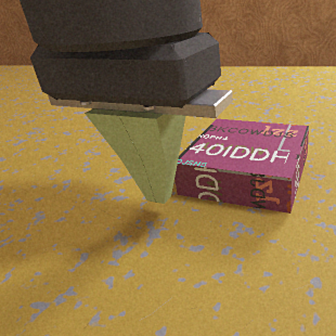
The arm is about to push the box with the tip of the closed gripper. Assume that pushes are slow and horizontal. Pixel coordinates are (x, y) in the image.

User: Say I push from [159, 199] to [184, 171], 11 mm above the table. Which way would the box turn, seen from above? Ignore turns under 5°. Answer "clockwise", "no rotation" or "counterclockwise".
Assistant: clockwise
